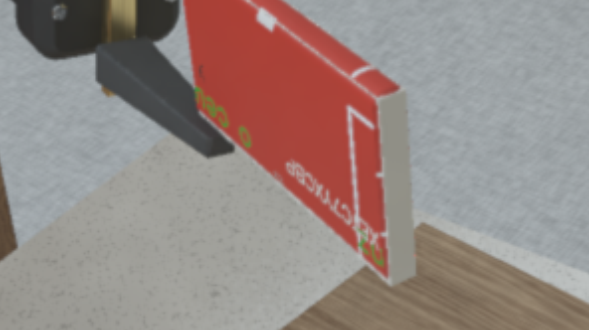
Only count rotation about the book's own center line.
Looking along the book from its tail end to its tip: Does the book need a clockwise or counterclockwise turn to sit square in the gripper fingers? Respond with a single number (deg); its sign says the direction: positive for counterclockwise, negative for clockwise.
9.9
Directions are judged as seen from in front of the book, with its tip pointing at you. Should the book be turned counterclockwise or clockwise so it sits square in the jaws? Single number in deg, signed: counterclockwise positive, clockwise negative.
-9.9
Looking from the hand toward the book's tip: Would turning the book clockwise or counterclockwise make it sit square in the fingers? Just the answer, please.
counterclockwise
